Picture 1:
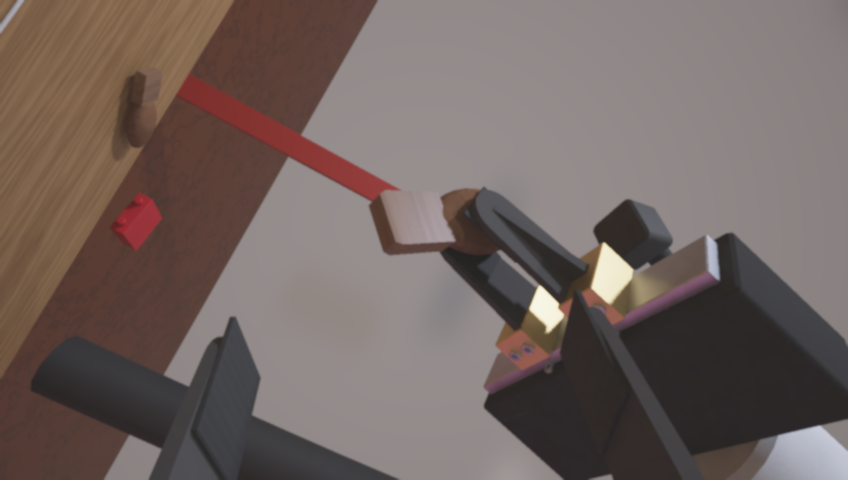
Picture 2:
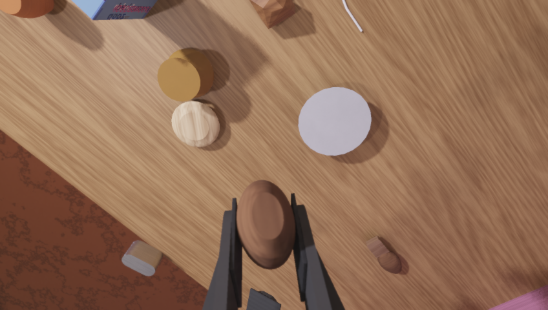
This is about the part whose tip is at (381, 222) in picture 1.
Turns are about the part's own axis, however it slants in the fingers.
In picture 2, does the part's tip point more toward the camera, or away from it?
away
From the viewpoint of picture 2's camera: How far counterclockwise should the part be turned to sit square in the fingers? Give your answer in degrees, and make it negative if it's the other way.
-6
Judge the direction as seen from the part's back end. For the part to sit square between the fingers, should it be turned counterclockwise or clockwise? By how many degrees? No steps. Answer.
6° clockwise
